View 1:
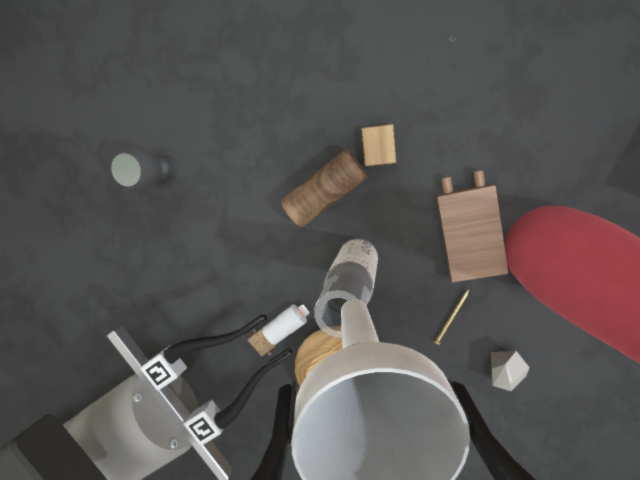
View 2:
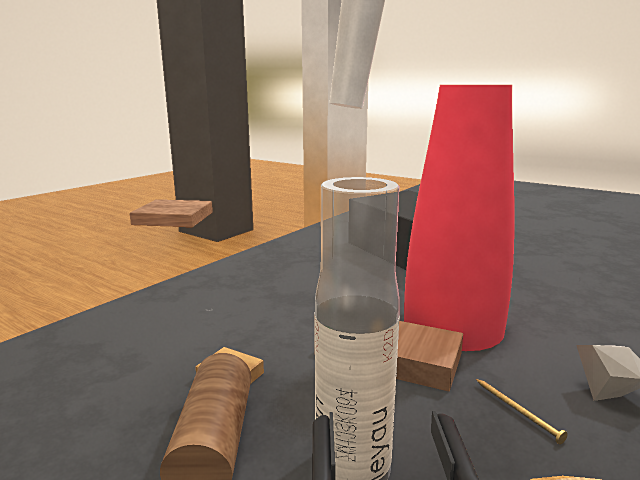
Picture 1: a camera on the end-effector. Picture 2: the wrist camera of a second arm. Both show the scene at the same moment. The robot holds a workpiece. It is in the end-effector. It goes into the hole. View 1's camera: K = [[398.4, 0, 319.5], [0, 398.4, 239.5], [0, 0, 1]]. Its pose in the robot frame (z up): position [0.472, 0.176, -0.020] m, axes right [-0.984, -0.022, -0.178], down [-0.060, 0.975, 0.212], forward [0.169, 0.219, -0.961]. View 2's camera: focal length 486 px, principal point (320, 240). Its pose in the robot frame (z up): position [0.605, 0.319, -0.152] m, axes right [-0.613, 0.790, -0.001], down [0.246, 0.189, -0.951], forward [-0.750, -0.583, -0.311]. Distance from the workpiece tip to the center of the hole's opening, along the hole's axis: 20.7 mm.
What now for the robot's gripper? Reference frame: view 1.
Swing the workpiece's tail end 11 degrees to the left, pivoting on its tip. Move the workpiece 5.4 mm to the left and 12.4 mm further from the camera. Then slide it straight in.
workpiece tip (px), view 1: (354, 311)
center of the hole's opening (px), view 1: (338, 314)
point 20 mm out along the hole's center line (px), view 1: (332, 335)
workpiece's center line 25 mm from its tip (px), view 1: (361, 347)
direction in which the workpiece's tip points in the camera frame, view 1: [0.00, -0.28, 0.96]
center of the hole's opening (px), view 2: (359, 184)
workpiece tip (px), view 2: (345, 105)
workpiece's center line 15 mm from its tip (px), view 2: (354, 52)
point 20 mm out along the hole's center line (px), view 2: (361, 110)
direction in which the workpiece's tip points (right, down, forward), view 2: [-0.16, 0.97, 0.20]
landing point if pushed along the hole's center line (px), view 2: (344, 175)
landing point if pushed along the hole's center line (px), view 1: (359, 292)
